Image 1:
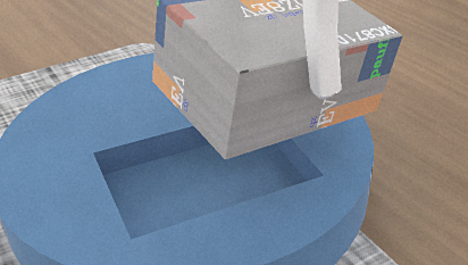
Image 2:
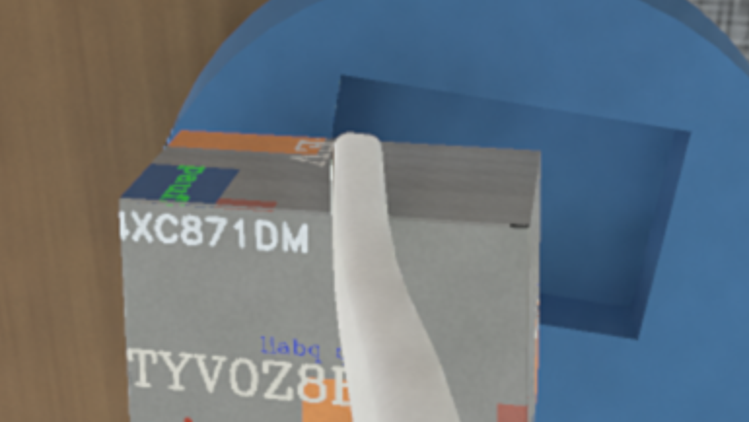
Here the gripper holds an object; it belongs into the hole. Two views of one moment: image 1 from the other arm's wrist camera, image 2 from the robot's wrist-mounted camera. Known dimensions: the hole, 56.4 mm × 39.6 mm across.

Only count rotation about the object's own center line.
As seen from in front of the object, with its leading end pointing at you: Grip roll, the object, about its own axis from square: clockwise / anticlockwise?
Clockwise

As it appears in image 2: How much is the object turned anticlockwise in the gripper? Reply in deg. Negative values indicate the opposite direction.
11
